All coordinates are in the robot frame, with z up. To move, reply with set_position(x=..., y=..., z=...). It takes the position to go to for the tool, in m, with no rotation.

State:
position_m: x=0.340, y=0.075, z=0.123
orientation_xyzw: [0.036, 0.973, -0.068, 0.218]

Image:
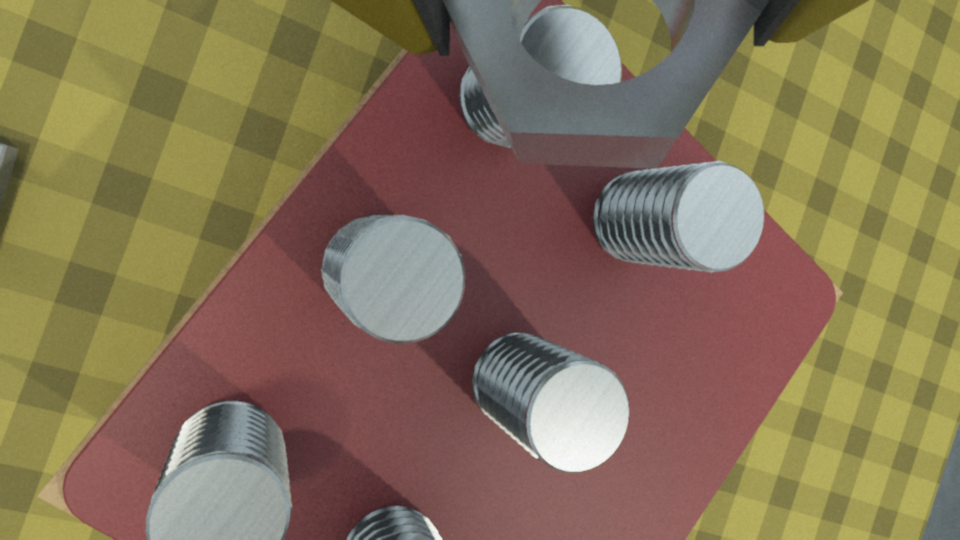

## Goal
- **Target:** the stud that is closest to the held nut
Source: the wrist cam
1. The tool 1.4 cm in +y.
set_position(x=0.340, y=0.089, z=0.123)
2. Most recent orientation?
[0.036, 0.973, -0.068, 0.218]
